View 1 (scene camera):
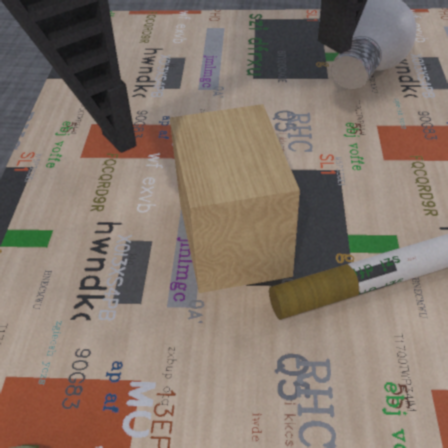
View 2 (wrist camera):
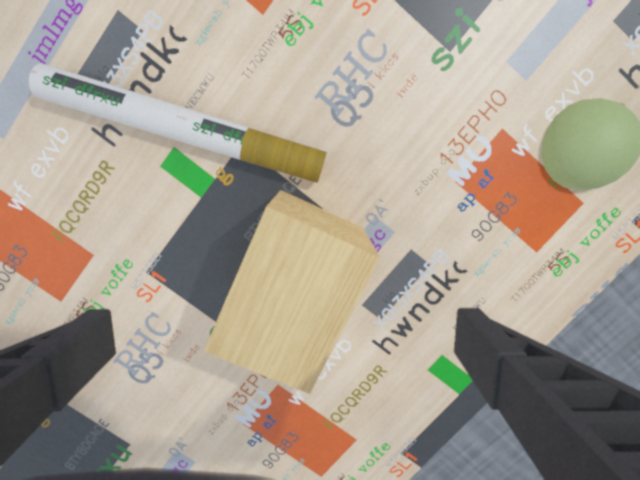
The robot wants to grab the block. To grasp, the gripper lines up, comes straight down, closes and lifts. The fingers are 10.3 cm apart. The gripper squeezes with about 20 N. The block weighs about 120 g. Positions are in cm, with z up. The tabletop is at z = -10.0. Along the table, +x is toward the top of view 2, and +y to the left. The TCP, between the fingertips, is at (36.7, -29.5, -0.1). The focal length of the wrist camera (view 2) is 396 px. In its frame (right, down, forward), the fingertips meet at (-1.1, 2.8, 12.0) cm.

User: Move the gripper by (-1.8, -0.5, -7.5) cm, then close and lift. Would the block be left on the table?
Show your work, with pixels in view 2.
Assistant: Open fingertips: (204, 296) and (411, 296)
Their height above the table: 2.4 cm
Way in: clear.
The fingers overlap it by 3.6 cm from their tips.
Width at the pads: 5.4 cm
Once gripped, the pads press on it about 15° from head-on.
Weight: about 120 g
Center of mass: (293, 281), 1.1 cm horizontally from the middle of where it's gripped
The pads can hold that.
Answer: No
